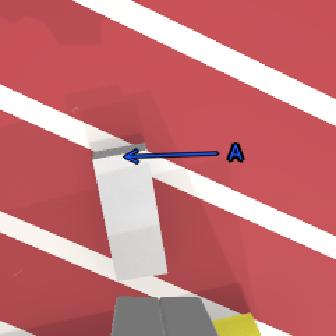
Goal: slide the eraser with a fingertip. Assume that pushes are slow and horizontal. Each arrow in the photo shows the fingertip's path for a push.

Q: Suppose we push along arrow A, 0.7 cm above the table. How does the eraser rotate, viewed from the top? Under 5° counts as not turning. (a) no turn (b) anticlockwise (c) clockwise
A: b
